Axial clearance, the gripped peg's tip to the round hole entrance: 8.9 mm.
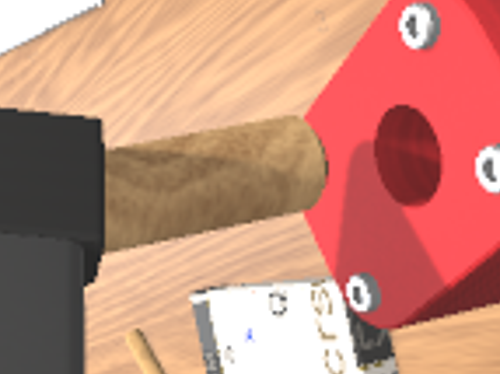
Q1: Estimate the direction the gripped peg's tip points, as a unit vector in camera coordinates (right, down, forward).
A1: [0.94, -0.20, 0.28]
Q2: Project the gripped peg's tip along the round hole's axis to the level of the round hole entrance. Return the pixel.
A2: [379, 146]
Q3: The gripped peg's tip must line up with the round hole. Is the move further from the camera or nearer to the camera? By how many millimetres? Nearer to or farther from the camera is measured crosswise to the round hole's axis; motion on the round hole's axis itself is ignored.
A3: 4.1 mm nearer
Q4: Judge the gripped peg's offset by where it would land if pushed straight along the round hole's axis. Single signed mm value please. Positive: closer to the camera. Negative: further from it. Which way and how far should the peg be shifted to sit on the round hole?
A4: 4.1
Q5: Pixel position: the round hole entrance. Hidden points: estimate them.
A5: [406, 156]
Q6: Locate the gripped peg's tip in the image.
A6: [306, 161]
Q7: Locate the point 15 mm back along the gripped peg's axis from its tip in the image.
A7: [175, 187]
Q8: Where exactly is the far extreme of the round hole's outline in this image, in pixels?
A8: [375, 162]
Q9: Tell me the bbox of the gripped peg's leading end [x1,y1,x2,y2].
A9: [286, 124, 328, 197]
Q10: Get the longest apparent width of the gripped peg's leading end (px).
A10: 74
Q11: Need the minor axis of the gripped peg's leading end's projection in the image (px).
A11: 40
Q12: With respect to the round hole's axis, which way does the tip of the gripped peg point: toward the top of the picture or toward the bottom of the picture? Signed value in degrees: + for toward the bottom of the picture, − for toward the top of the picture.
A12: 0
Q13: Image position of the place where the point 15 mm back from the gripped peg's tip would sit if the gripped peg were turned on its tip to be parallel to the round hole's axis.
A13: [175, 187]
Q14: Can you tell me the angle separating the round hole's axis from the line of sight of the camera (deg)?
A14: 54
